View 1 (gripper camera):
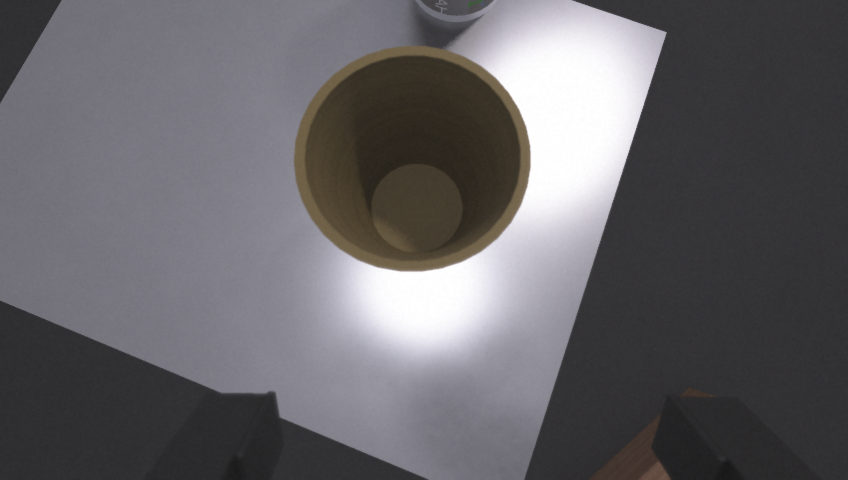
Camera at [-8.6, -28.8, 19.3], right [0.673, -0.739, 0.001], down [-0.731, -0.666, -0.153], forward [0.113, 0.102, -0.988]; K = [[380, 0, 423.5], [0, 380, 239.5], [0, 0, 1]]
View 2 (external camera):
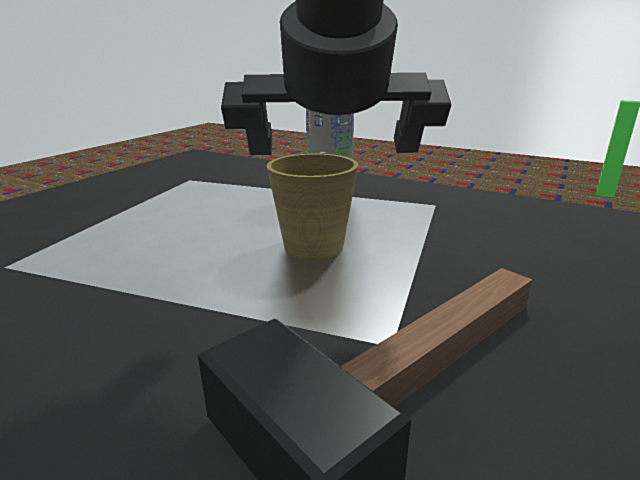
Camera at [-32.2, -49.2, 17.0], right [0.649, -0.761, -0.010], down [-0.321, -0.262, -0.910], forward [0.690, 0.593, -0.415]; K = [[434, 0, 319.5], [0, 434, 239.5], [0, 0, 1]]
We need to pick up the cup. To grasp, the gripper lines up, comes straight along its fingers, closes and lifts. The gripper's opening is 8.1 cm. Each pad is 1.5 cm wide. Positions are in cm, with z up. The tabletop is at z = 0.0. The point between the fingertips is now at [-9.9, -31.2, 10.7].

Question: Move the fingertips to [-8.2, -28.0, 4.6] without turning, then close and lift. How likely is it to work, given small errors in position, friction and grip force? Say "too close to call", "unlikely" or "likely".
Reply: unlikely

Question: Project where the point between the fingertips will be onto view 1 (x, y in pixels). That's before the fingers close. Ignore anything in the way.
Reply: [415, 276]
